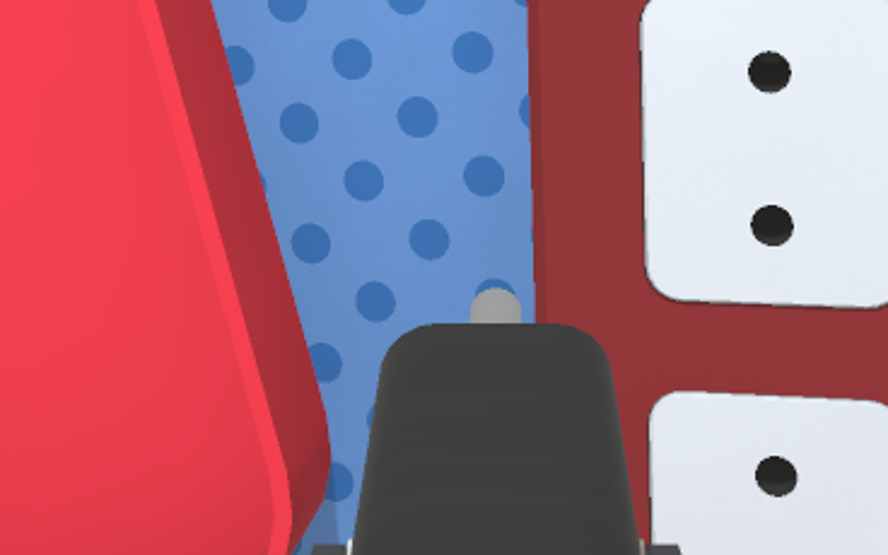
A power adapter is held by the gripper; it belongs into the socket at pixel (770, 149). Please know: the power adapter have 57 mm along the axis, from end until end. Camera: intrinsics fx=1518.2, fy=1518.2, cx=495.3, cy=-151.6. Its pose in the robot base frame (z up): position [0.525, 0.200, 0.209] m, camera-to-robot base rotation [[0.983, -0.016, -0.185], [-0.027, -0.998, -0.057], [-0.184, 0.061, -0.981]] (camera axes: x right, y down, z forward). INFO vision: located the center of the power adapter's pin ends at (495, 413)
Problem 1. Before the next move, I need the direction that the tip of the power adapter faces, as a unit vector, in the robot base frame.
[-0.18, 0.07, -0.98]
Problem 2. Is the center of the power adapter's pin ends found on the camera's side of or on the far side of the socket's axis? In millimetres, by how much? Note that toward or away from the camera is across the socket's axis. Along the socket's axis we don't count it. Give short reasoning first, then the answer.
Tip at (495, 413), socket at (770, 149)
Gap along the axis ≈ 59.6 mm
Pushed straight in, it lands at (583, 211)
Its miss has a component of 109.8 px away from the camera
Scale that way ≈ 7.88 px/mm
Offset = 109.8 / 7.88 = 13.9 mm
Answer: 13.9 mm to the far side
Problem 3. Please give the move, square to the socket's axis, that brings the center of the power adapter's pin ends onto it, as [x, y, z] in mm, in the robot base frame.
[23.3, 8.4, 0.0]
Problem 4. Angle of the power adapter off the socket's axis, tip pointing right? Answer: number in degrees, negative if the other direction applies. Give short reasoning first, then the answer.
Tip at (495, 413)
10 mm back along its center line: (495, 476)
If it were straight, that would be at (472, 466)
The difference has a component of 24.2 px right
At about 12.49 px/mm, that's 24.2 / 12.49 = 1.9 mm
Its back end leans asin(1.9 / 10) = 11° that way, so its tip points left
Answer: -11
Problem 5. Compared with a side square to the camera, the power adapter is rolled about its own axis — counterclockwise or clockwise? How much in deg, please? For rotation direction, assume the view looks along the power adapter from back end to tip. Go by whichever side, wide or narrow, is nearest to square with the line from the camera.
0 degrees
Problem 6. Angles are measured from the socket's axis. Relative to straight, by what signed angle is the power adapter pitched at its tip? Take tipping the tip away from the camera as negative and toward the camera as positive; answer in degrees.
+2°
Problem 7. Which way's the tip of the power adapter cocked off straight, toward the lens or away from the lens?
Toward
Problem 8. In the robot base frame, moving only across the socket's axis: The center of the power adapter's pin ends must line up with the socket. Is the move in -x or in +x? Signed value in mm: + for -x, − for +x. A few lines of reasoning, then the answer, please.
Move right ≈ 20.5 mm, along [0.97, -0.25, 0.00]
Move away from the camera ≈ -13.9 mm, along [-0.25, -0.97, 0.00]
x: 20.5 × 0.97 + -13.9 × -0.25 = 23.4 mm
Answer: -23.4
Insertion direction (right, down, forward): [0.18, -0.06, 0.98]
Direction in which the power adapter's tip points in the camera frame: [0.00, -0.13, 0.99]
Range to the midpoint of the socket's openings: 19.2 cm
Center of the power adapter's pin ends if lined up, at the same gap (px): (766, 331)
